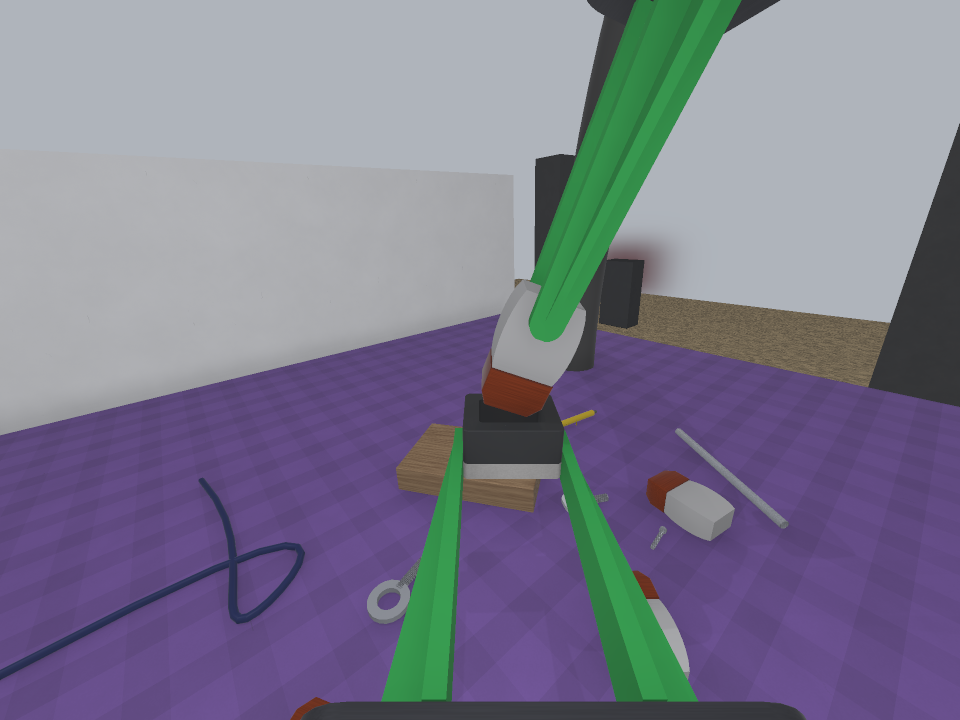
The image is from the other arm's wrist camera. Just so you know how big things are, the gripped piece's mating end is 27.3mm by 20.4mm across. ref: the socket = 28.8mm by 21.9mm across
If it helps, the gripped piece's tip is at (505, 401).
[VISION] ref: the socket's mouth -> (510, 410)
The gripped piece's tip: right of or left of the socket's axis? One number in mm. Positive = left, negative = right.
3
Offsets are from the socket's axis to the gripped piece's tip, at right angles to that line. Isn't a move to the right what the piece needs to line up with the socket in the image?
Yes
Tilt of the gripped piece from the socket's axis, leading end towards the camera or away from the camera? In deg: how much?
Away, 4 degrees
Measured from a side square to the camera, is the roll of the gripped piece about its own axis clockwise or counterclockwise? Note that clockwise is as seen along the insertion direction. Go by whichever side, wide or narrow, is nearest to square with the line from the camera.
Counterclockwise
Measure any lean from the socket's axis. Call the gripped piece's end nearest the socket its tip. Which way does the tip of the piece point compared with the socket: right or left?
Left
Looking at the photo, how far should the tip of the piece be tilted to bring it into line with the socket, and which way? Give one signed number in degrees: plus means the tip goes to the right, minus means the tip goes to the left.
20°
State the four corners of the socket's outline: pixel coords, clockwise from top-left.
(478, 399), (538, 399), (546, 422), (478, 422)
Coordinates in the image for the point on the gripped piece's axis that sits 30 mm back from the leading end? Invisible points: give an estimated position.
(531, 343)
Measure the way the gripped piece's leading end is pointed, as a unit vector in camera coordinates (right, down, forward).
[-0.33, 0.84, 0.42]
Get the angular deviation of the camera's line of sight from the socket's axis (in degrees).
62 degrees
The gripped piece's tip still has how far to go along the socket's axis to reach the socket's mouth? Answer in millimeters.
4 mm
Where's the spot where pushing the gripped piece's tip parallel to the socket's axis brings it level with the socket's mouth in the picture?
(504, 409)
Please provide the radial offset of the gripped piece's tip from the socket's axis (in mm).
3 mm
